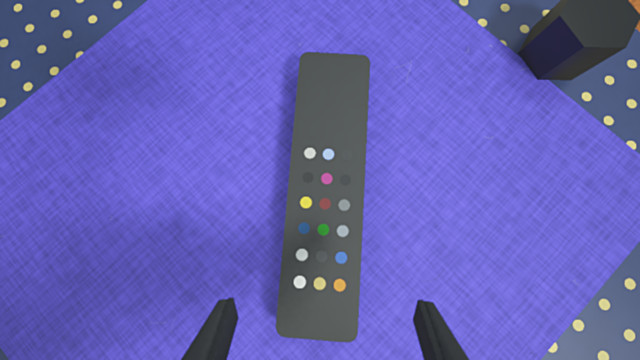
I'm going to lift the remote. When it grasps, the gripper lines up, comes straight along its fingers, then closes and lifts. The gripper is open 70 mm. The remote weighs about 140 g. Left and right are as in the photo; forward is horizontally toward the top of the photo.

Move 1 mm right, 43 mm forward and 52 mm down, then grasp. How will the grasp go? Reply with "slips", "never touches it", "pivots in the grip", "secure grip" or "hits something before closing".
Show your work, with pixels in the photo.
Open fingertips: (268, 206) and (385, 207)
Their height above the table: 27 mm
Way in: clear.
Between the pads: nothing. They close 5 mm short of it.
Answer: never touches it

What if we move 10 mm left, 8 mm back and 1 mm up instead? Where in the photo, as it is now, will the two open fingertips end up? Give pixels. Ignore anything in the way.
(210, 329) and (391, 332)

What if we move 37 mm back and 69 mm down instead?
(268, 340) and (382, 341)

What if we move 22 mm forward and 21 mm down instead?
(252, 246) and (398, 247)

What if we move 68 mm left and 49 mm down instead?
(145, 282) and (267, 283)
